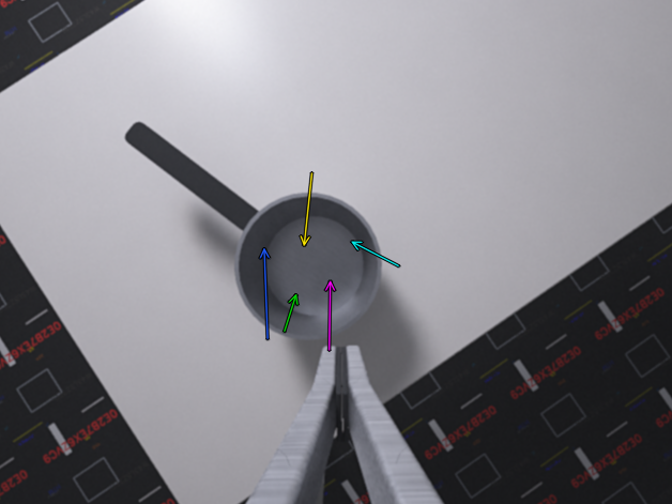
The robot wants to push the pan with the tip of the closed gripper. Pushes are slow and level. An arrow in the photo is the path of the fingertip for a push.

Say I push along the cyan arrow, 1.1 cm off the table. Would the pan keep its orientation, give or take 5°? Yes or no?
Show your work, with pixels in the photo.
The push goes from (398, 266) to (352, 242).
In the photo, it goes mostly left.
The center of mass is at (304, 259).
The push's line passes above the center of mass.
Pushing left, above the center of mass, turns it counterclockwise.
Answer: No
